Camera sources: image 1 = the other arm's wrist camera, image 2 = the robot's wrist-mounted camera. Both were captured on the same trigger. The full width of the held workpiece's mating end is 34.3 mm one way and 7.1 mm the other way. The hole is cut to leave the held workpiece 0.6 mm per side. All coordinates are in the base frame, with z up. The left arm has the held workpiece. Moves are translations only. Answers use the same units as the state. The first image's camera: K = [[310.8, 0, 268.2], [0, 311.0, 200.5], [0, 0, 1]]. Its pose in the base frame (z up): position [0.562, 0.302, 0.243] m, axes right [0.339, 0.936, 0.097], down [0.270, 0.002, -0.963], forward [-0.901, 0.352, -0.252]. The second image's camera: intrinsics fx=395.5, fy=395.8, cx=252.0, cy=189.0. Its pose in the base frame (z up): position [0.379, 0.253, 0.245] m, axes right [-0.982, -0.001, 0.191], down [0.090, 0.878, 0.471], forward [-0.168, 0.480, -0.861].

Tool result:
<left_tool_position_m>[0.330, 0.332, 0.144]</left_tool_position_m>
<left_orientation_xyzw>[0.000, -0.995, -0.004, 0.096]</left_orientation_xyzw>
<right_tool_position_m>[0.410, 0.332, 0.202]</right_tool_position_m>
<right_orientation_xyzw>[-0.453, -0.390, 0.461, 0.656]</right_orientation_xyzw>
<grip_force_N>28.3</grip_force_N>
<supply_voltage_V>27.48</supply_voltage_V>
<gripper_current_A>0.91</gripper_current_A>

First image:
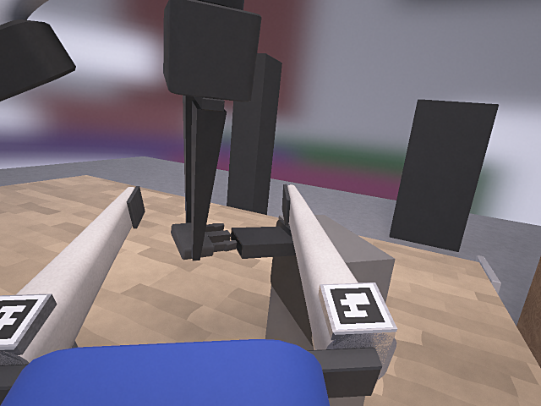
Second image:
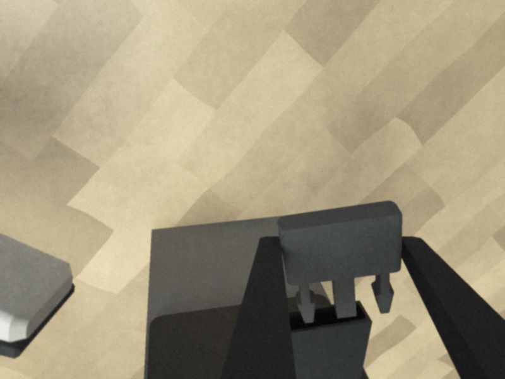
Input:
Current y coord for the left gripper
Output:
0.332 m
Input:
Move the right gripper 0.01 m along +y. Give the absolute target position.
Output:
[0.410, 0.342, 0.202]
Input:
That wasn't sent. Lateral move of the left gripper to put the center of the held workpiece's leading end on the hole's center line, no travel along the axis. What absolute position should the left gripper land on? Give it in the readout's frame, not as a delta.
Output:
[0.339, 0.332, 0.142]
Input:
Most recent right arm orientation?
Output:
[-0.453, -0.390, 0.461, 0.656]
